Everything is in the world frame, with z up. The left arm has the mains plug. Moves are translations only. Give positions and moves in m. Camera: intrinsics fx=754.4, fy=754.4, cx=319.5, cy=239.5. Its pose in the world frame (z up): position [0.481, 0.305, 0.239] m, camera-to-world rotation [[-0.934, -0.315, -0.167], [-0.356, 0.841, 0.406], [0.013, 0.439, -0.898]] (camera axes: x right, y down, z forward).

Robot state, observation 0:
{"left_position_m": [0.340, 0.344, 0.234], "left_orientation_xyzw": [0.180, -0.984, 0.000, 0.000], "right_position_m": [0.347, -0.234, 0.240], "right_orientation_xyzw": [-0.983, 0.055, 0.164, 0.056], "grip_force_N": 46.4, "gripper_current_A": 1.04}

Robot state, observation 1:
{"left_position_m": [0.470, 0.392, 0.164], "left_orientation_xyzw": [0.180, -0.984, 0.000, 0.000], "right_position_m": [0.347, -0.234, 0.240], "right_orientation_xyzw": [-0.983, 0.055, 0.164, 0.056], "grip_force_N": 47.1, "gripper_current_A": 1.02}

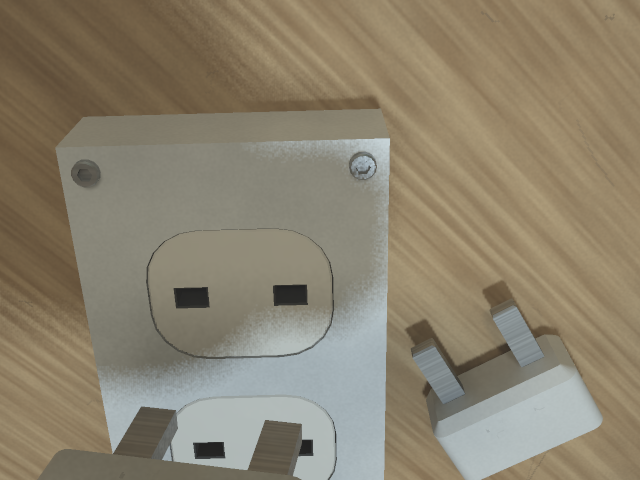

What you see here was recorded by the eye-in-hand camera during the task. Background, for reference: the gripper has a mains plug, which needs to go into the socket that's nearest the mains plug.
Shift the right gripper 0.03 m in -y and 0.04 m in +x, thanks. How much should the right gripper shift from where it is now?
[0.040, -0.030, 0.000]
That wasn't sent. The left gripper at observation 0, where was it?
[0.340, 0.344, 0.234]
